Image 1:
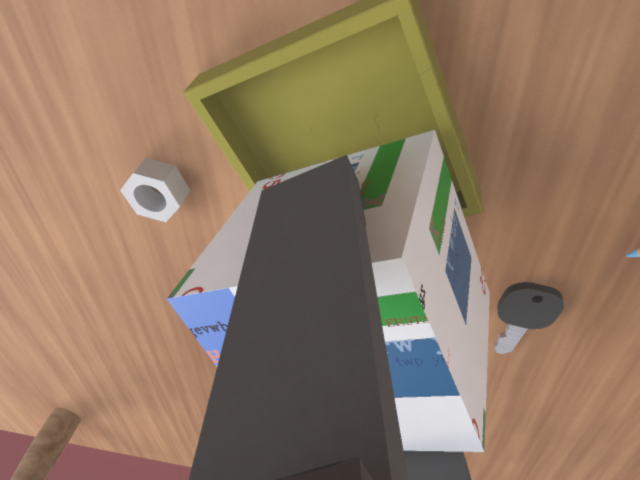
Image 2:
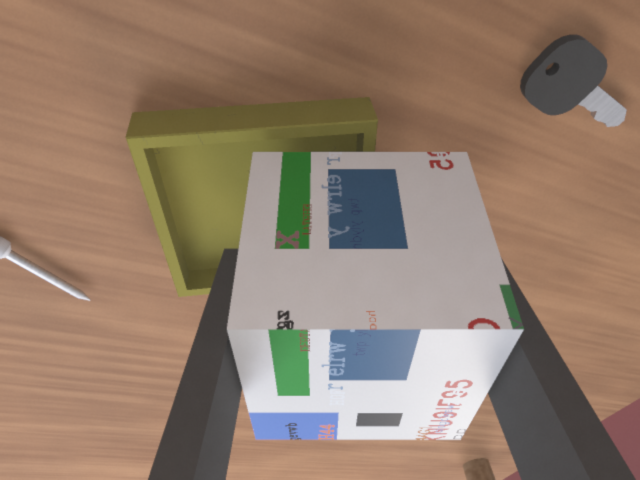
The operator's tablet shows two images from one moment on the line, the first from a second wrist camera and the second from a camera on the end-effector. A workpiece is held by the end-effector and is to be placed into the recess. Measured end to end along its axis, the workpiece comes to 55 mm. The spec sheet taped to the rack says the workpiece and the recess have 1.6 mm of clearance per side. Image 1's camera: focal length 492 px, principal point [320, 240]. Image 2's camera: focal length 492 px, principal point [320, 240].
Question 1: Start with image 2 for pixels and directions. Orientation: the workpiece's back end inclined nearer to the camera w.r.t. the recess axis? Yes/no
no

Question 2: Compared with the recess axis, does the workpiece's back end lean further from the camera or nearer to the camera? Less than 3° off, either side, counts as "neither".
neither

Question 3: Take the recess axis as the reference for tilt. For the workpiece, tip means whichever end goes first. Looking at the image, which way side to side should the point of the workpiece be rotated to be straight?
Left

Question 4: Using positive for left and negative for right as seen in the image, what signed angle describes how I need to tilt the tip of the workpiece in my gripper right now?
7°
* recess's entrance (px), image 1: [336, 155]
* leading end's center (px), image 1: [373, 237]
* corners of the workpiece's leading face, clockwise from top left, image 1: [257, 181], [434, 129], [489, 292], [329, 313]
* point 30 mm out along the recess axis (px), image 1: [316, 219]
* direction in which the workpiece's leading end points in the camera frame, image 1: [0.28, -0.58, 0.76]
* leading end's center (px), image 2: [354, 225]
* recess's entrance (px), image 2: [264, 221]
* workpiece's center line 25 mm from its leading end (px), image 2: [358, 291]
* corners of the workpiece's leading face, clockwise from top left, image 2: [252, 151], [466, 151], [431, 281], [269, 281]
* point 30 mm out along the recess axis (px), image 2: [269, 295]
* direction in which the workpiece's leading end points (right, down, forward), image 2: [0.00, -0.74, 0.67]
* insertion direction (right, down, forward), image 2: [-0.12, -0.70, 0.70]
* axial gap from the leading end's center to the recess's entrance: 7 mm
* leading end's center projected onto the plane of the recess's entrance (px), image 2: [350, 210]
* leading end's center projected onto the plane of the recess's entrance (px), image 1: [375, 222]

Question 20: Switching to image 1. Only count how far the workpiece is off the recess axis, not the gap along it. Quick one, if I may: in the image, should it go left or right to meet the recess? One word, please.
left
